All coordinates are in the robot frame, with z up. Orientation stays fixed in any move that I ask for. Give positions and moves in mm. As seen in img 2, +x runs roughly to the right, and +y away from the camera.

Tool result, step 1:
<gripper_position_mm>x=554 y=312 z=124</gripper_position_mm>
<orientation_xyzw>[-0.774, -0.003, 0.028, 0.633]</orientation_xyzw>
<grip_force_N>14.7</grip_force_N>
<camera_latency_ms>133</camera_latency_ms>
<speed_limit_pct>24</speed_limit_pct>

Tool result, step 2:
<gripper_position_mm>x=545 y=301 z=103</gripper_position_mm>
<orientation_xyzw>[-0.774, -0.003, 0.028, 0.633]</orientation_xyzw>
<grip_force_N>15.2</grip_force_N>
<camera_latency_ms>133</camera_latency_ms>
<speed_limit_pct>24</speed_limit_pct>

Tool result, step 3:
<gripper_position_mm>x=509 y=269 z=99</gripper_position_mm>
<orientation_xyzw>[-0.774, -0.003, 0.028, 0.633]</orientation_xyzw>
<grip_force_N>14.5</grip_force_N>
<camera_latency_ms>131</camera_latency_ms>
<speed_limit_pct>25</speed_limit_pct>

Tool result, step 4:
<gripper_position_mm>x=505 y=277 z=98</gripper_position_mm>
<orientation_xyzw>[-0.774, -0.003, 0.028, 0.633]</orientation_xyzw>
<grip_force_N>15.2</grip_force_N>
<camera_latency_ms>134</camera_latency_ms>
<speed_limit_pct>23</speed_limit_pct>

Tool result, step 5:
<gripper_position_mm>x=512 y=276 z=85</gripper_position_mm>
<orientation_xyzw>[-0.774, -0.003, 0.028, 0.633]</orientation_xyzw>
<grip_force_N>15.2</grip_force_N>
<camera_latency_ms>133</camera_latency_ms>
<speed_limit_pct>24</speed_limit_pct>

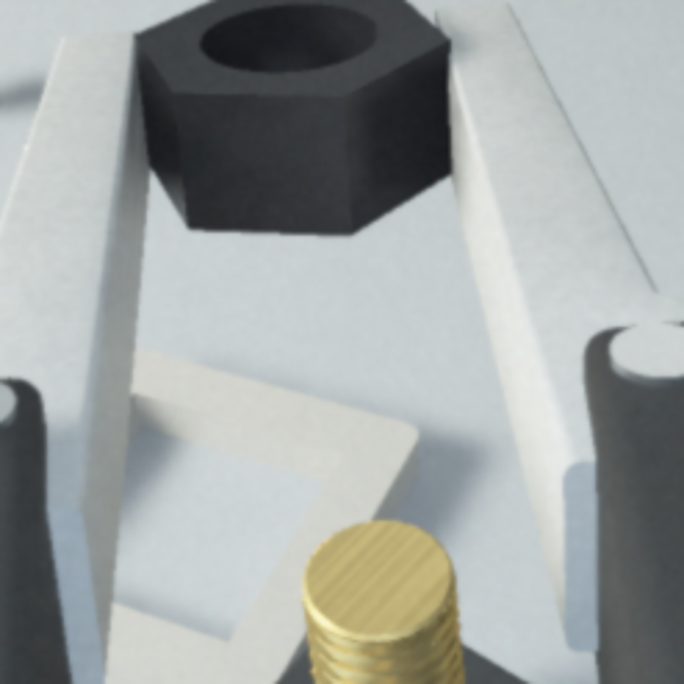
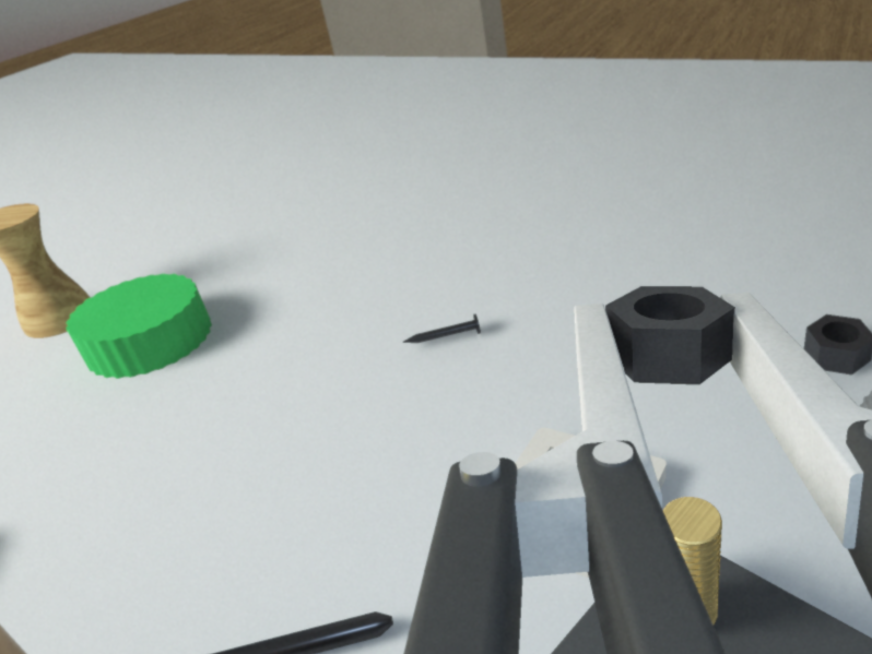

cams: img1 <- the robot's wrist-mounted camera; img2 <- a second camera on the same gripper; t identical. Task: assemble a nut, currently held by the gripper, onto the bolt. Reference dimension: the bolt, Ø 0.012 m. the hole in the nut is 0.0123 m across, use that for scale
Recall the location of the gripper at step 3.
x=509 y=269 z=99
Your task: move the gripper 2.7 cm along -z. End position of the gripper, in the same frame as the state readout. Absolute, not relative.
x=512 y=276 z=58
